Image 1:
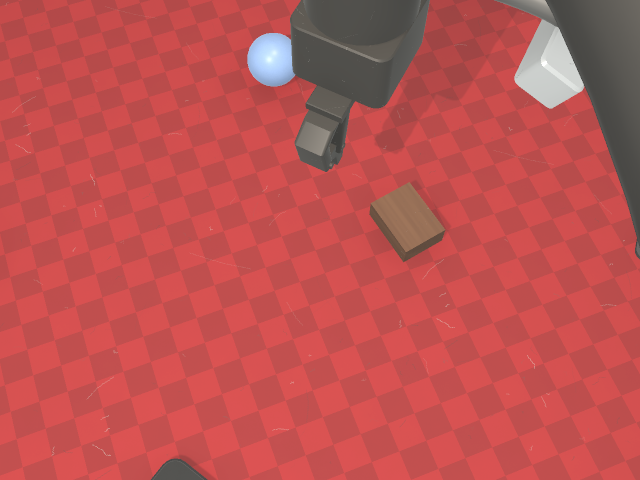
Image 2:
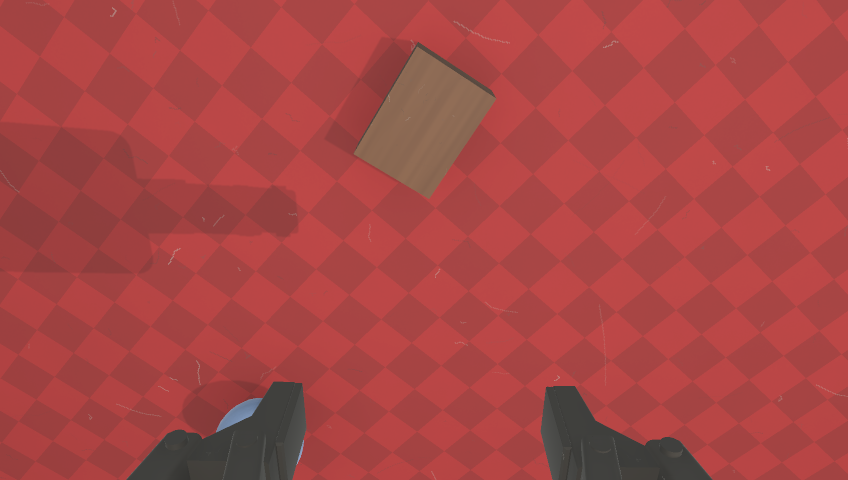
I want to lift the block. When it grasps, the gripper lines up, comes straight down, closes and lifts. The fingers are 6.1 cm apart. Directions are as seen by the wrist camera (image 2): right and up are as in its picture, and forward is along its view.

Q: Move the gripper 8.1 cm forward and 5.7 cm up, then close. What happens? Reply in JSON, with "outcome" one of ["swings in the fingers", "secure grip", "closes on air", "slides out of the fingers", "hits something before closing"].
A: {"outcome": "closes on air"}

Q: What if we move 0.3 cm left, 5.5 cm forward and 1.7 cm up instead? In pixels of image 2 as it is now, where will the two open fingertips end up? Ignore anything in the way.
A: (328, 313) and (500, 315)

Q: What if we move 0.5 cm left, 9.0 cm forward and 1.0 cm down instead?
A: (337, 367) and (484, 369)
